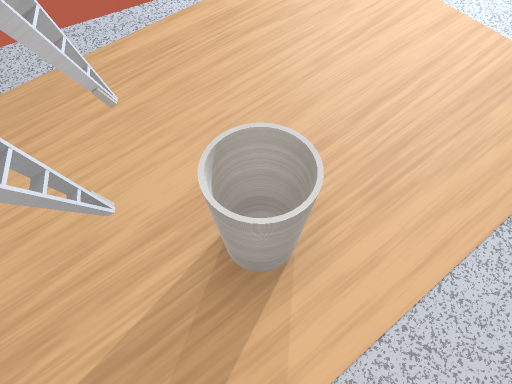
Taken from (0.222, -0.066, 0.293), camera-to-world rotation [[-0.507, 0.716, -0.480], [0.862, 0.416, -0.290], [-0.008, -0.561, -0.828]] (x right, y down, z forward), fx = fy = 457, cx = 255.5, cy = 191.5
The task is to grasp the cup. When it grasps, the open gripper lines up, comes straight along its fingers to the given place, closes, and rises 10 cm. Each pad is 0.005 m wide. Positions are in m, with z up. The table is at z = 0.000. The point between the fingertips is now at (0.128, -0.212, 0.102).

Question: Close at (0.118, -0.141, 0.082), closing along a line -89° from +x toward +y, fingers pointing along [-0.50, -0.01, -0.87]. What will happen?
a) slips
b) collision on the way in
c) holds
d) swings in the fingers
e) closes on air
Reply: a
